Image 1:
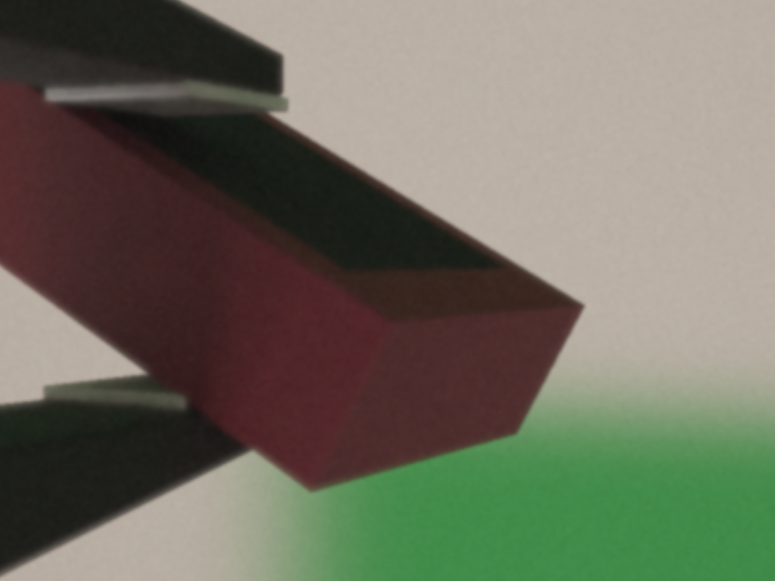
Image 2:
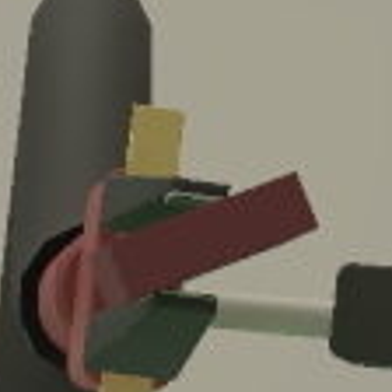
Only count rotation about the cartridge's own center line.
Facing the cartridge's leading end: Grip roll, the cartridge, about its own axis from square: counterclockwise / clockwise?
Counterclockwise

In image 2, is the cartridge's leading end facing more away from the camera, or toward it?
Toward

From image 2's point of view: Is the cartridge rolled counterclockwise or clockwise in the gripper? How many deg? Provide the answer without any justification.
28 degrees counterclockwise

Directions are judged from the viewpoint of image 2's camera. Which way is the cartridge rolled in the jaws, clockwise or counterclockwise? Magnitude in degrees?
28 degrees counterclockwise
